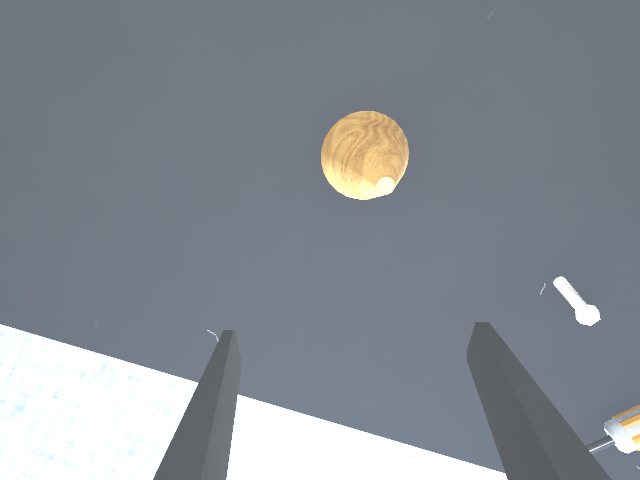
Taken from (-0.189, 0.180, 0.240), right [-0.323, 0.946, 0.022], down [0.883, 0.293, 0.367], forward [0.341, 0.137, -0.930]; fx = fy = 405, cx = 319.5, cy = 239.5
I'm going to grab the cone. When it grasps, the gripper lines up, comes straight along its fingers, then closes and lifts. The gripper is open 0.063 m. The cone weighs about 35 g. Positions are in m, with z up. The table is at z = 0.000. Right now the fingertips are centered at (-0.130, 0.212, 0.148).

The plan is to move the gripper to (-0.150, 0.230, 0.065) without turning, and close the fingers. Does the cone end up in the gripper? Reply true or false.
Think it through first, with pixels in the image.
Open fingertips: (320, 207) and (459, 203)
Their height above the table: 0.065 m
Way in: clear.
The fingers overlap it by 0.003 m from their tips.
They only catch its edge, so the first finger pushes it aside.
Answer: false

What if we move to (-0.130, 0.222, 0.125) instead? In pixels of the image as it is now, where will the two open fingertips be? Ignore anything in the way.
(279, 309) and (472, 304)

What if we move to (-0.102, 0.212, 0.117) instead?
(232, 354) and (405, 349)

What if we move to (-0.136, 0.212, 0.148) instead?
(244, 325) and (481, 318)

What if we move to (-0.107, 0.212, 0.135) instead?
(226, 378) and (422, 372)

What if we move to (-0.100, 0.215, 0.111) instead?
(241, 350) and (406, 345)

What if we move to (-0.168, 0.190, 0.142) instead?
(194, 183) and (451, 177)

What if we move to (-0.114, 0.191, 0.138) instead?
(161, 346) and (370, 340)

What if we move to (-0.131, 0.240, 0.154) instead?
(337, 384) and (573, 376)
